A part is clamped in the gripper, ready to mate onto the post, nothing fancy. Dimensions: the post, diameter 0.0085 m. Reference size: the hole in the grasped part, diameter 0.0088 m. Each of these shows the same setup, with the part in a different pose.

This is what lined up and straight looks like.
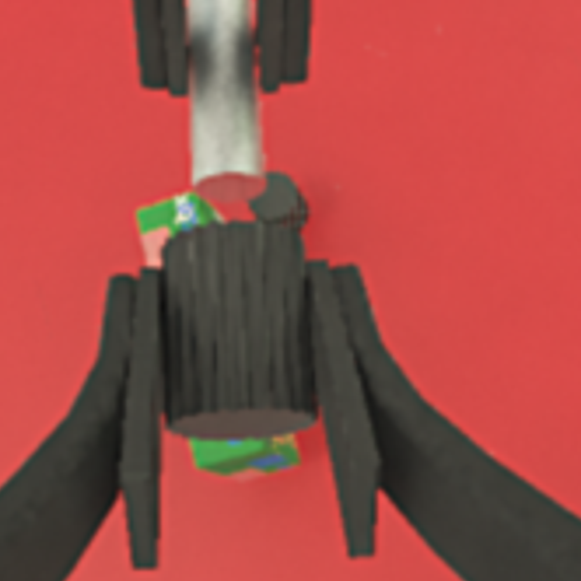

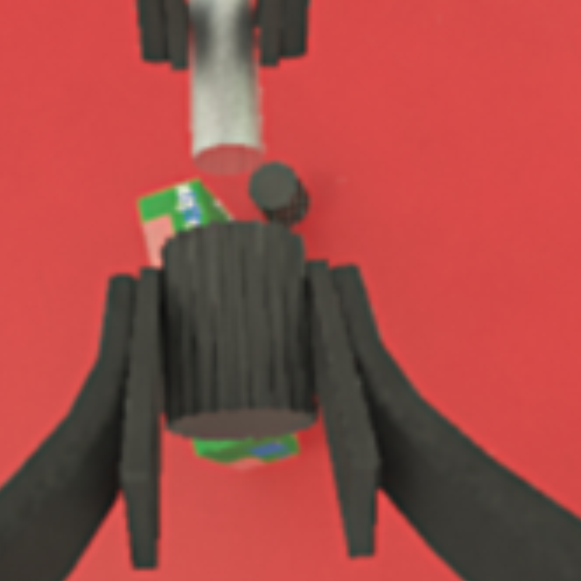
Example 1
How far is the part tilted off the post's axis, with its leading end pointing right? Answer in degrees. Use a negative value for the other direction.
0
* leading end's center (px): [232, 247]
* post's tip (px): [228, 159]
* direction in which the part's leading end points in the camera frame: [-0.05, -0.88, 0.48]

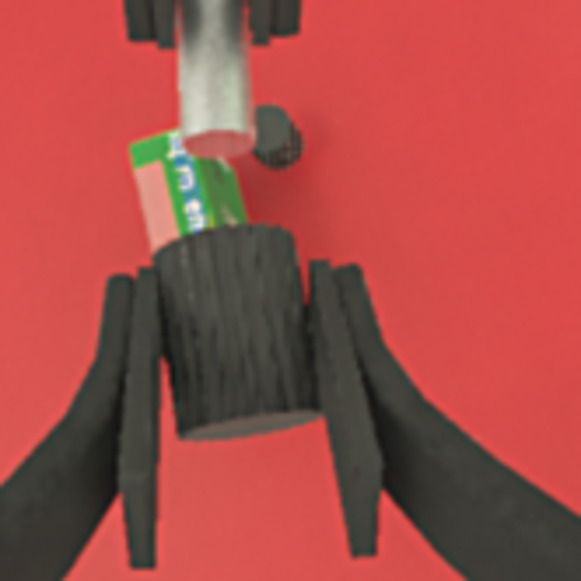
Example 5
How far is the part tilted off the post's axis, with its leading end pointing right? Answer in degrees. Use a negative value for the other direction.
-6
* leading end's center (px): [222, 248]
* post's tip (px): [218, 144]
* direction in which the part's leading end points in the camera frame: [-0.16, -0.90, 0.41]

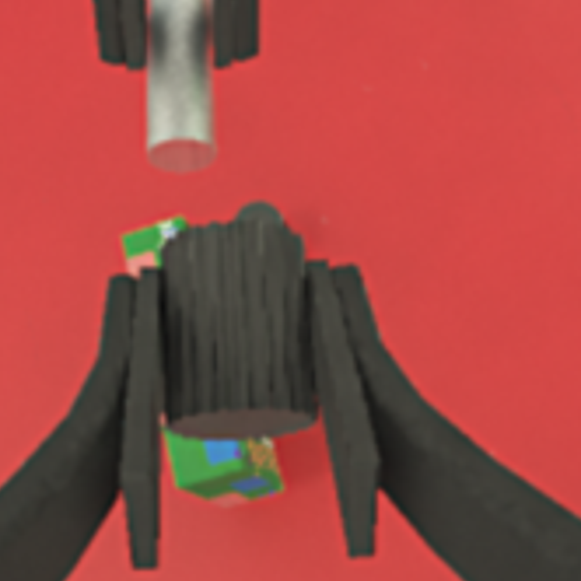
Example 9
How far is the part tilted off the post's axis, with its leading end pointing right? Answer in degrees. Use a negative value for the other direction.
-1
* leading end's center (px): [232, 247]
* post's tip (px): [181, 155]
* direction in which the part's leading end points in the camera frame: [-0.05, -0.88, 0.48]
